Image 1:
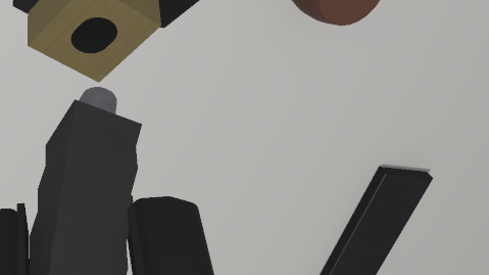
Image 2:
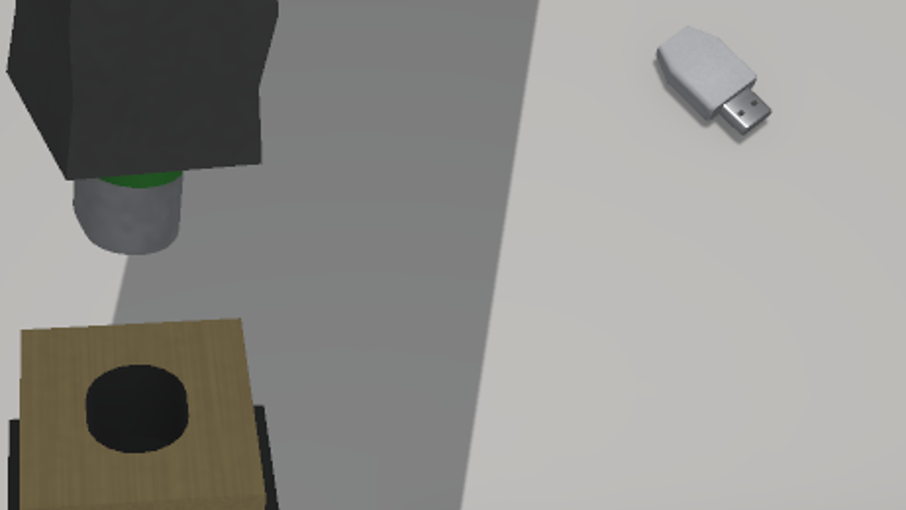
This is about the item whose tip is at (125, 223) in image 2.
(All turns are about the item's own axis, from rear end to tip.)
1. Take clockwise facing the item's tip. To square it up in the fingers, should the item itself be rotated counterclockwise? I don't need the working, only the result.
No

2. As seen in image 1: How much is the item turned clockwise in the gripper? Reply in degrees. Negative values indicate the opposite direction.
+24

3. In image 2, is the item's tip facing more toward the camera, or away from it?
Away
